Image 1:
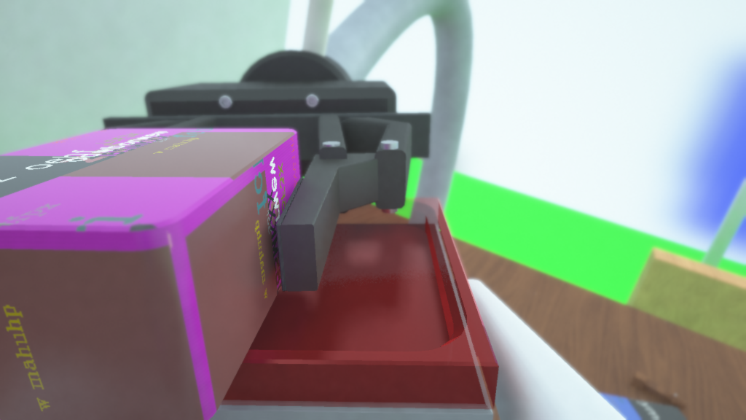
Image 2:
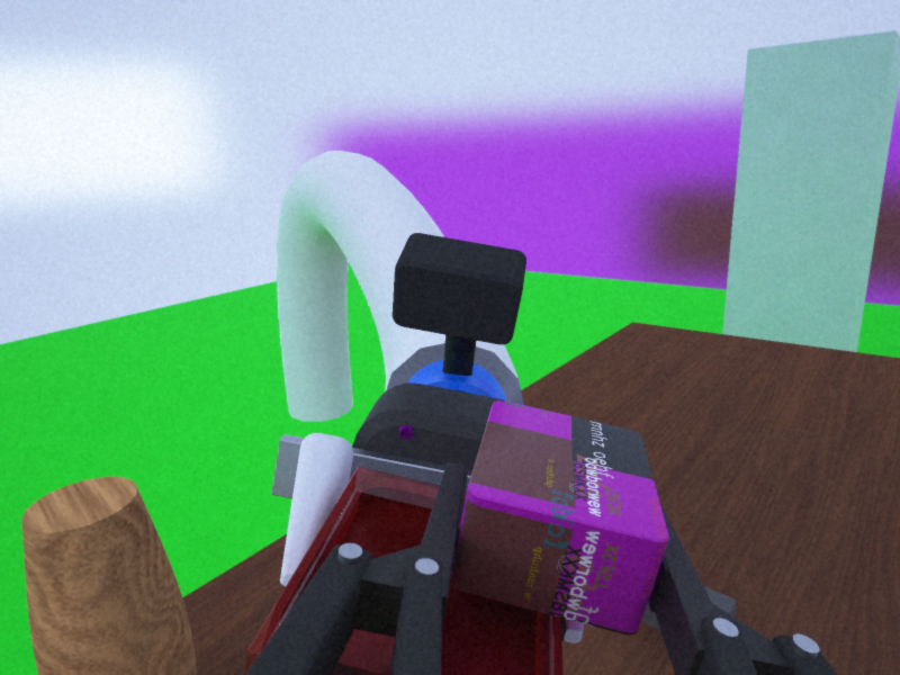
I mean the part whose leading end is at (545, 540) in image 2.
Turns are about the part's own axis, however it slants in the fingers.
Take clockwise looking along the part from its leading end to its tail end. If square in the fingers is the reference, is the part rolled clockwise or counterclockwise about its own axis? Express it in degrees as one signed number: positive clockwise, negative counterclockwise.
-5.0
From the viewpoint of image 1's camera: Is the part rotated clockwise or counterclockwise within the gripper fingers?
clockwise
